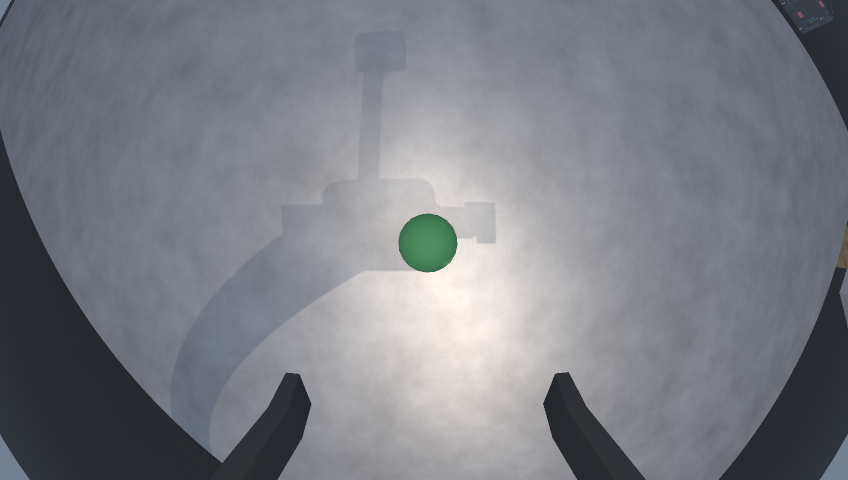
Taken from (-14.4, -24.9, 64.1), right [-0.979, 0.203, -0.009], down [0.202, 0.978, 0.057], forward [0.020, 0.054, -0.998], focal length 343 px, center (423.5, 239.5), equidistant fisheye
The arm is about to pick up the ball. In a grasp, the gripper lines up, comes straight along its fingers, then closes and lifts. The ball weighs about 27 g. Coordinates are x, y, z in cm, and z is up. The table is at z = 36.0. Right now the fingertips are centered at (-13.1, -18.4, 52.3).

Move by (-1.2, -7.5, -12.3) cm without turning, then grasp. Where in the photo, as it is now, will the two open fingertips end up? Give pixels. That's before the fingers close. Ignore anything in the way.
(355, 207) and (490, 206)

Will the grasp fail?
Yes
